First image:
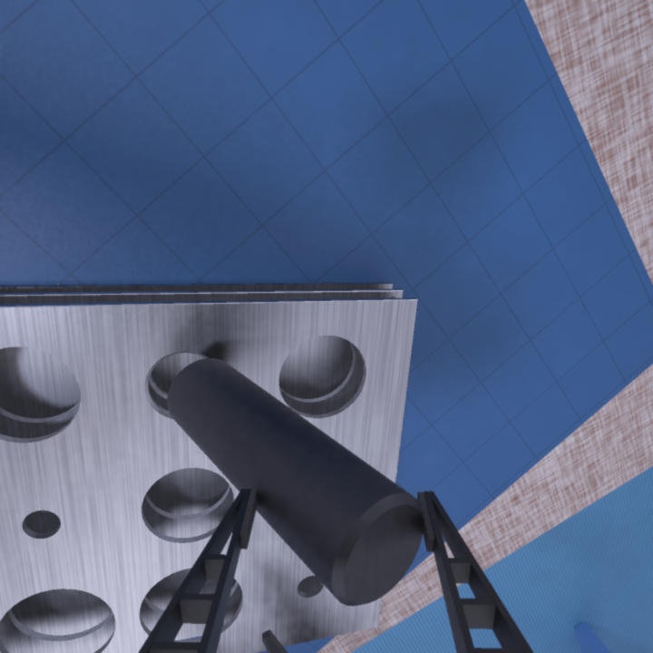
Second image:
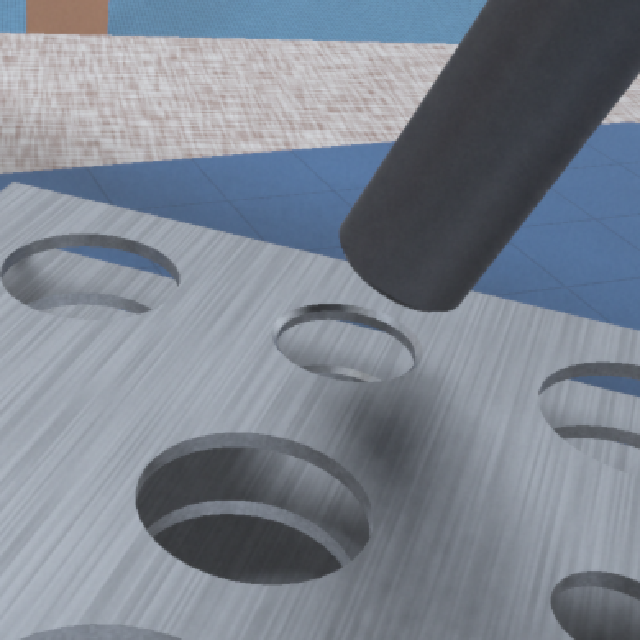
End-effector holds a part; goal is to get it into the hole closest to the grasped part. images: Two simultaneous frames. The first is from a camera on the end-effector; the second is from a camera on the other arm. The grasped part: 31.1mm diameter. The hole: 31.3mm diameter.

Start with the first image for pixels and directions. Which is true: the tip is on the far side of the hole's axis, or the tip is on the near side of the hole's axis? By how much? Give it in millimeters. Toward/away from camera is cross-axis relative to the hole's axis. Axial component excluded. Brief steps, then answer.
The first image: tip at (202, 392), hole at (184, 386)
The second image: tip at (396, 269), hole at (346, 340)
Let g be the gap along the axis, d the offset away from the first image's camera, and s the offset to the right in the first image
s ≈ 7.1 mm
In the first image it looks 2.6 mm out along the axis: 0.43 g + 0.9 d - 0.03 s = 2.6
In the second image it looks 17.2 mm out along the axis: 0.86 g - 0.5 d - 0.08 s = 17.2
Solving: g = 17.6 mm, d = -5.3 mm
Answer: Near side, 5.3 mm
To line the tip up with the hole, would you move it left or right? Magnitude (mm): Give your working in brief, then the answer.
Tip at (202, 392), hole at (184, 386)
Gap along the axis ≈ 17.7 mm
Pushed straight in, it lands at (200, 374)
Its miss has a component of 16.5 px right
Scale that way ≈ 2.31 px/mm
Offset = 16.5 / 2.31 = 7.1 mm
Answer: Left, 7.1 mm
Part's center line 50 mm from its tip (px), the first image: (263, 446)
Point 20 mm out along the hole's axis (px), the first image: (185, 407)
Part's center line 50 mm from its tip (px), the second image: (533, 77)
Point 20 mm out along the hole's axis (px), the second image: (360, 262)
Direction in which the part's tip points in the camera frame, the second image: [-0.39, 0.68, 0.62]
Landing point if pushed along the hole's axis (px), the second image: (382, 337)
